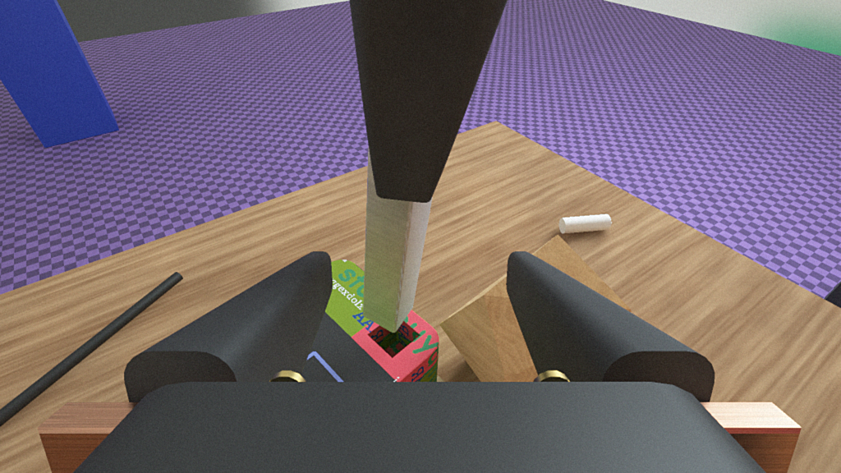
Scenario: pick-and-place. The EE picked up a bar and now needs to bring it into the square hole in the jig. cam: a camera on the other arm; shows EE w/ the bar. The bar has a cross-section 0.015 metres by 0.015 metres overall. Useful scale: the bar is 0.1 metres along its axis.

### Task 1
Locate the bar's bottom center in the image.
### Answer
[388, 310]

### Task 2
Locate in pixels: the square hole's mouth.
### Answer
[393, 334]

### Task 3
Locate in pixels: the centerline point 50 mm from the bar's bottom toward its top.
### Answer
[397, 220]

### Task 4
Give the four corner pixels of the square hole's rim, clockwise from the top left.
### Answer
[367, 334], [395, 313], [420, 335], [392, 358]

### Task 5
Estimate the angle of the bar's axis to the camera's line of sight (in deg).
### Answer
34°

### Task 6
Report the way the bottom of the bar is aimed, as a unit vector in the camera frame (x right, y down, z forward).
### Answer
[-0.11, 0.69, 0.71]

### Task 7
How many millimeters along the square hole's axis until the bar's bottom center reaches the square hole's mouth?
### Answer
15.4 mm

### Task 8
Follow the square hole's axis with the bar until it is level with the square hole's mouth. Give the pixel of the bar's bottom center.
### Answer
[389, 334]

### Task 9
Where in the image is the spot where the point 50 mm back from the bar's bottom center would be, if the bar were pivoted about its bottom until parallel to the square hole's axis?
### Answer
[380, 211]

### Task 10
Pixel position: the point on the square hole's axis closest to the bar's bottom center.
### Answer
[392, 311]

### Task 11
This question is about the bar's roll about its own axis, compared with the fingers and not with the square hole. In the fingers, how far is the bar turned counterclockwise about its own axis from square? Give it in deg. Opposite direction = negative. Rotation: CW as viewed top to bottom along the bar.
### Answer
-27

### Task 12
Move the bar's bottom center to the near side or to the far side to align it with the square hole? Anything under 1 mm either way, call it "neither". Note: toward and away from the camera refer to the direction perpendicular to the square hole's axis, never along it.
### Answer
neither

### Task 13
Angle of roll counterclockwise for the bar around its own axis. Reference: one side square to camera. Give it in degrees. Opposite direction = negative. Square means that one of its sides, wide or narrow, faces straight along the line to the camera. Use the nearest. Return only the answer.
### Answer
-27

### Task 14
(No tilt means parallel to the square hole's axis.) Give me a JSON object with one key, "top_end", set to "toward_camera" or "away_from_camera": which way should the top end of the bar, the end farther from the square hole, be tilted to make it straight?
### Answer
{"top_end": "away_from_camera"}

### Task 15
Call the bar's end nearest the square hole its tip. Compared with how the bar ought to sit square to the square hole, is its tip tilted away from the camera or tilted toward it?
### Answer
Away from the camera

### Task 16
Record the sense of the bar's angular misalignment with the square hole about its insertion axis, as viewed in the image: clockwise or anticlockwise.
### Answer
anticlockwise

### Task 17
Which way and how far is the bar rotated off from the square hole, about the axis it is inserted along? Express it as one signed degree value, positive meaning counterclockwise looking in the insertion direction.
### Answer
+17°

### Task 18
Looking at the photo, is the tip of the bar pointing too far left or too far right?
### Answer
It's pointing too far left.

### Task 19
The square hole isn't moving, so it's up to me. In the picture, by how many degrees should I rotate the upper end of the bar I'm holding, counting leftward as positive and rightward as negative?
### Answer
6°
